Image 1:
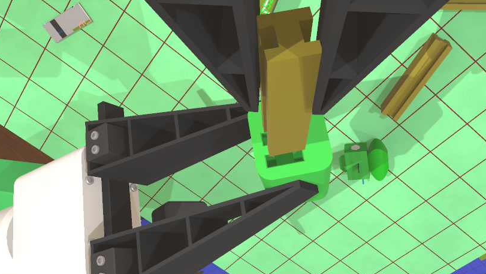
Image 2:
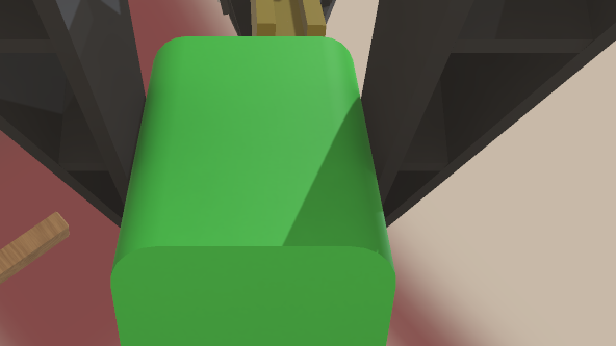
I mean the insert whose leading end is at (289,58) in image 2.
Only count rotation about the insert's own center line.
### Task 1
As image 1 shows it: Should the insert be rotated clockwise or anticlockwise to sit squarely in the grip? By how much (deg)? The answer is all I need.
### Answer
15° clockwise
